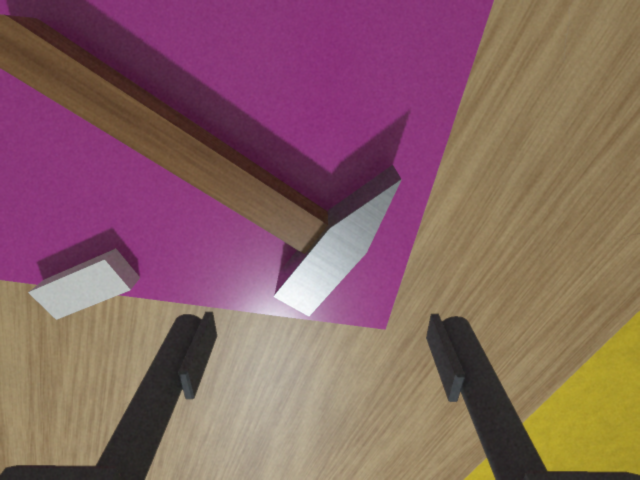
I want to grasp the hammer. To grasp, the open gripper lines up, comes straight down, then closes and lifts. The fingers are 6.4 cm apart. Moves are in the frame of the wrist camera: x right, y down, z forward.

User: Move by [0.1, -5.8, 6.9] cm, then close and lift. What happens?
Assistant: A finger hits the hammer on the way in.

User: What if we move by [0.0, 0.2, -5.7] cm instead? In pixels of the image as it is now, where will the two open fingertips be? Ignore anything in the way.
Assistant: [97, 430] and [551, 435]

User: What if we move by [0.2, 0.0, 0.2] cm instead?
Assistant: [225, 321] and [433, 323]

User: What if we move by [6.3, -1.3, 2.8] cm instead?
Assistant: [403, 271] and [572, 272]

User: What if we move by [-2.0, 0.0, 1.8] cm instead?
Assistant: [172, 311] and [354, 312]

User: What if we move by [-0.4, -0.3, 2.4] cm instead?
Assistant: [224, 301] and [397, 302]

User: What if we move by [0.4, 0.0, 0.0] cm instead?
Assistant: [229, 323] and [441, 325]

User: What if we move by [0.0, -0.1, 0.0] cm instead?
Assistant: [215, 320] and [427, 322]
